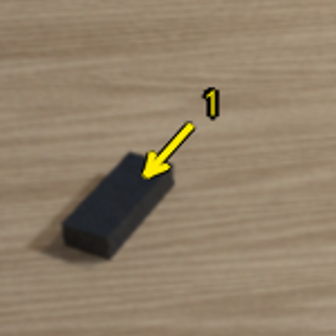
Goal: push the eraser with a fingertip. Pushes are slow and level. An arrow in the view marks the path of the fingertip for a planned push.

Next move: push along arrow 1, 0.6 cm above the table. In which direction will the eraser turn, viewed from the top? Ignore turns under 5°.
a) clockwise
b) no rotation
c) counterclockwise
b
